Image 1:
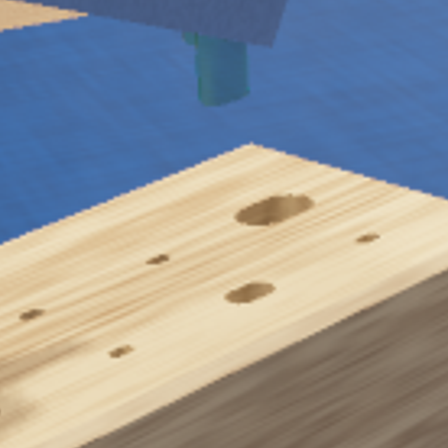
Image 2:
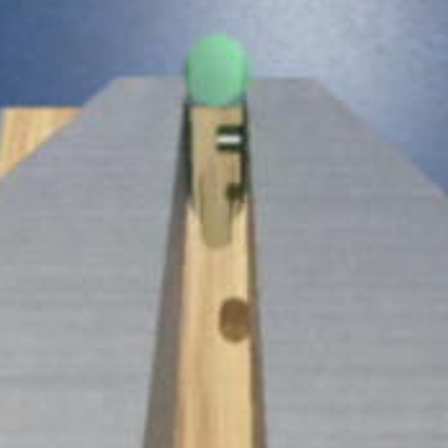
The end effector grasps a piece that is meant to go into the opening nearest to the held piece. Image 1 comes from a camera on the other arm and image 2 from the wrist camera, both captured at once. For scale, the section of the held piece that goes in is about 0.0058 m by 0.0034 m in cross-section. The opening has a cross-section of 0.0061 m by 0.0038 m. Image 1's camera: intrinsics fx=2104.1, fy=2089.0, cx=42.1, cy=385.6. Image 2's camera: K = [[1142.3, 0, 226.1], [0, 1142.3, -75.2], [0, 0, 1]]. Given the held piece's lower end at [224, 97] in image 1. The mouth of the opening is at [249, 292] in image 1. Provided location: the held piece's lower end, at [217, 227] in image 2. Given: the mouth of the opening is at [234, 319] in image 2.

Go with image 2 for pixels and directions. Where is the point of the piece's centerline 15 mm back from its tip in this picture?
[216, 148]
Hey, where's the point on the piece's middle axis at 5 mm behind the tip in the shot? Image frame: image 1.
[221, 50]
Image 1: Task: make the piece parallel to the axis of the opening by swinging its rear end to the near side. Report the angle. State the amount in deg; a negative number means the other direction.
0
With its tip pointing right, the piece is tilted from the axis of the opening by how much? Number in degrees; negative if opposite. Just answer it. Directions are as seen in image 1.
0
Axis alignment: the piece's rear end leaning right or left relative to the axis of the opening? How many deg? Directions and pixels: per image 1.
0°
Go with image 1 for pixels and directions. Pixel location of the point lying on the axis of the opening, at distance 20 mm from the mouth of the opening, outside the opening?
[239, 114]
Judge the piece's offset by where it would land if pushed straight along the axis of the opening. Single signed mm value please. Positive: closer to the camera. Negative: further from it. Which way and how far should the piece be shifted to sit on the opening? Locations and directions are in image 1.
1.4
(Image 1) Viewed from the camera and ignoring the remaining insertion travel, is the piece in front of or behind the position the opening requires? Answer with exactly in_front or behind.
behind
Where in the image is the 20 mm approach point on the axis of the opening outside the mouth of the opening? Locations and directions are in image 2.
[235, 233]
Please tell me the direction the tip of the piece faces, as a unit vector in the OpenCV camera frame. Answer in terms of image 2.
[0.00, 0.72, 0.69]
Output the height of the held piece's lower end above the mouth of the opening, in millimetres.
21.4
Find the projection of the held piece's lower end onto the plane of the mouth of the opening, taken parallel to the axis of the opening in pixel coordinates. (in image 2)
[218, 320]
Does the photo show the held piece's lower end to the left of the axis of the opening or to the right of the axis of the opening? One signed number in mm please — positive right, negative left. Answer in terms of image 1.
-1.5
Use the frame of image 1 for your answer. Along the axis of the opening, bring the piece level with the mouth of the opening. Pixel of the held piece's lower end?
[235, 288]
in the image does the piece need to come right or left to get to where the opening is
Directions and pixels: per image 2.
right
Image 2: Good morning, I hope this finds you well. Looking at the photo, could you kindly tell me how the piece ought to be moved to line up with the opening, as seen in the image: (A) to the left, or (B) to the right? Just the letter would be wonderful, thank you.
B
